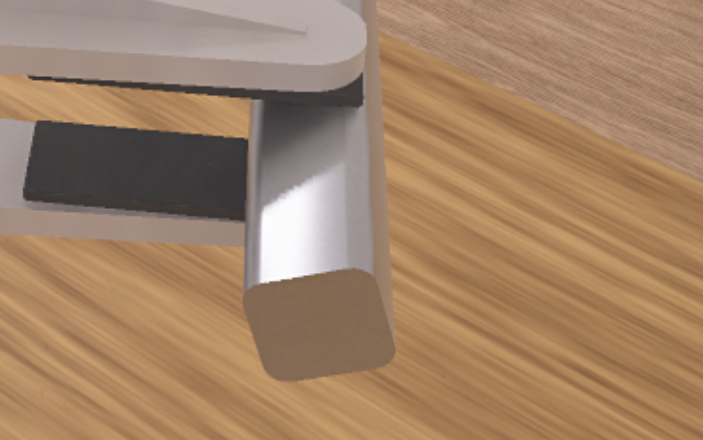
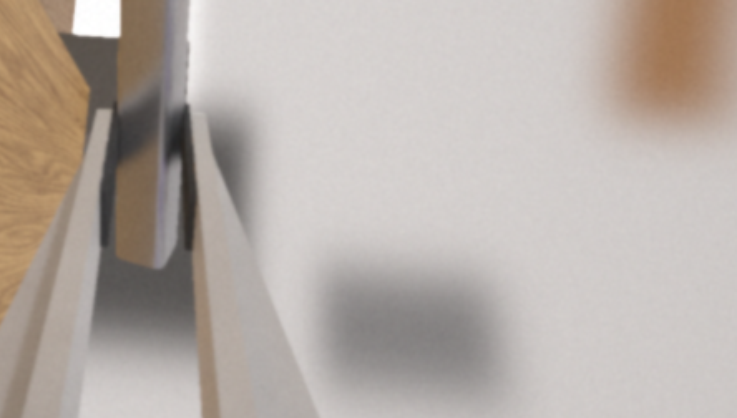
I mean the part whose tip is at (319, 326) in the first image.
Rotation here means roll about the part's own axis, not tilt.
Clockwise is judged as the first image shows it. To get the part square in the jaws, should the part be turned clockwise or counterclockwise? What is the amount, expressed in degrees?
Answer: Clockwise, 20°
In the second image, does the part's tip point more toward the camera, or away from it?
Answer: Away
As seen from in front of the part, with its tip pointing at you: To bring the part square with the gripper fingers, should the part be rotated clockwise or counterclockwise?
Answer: Clockwise
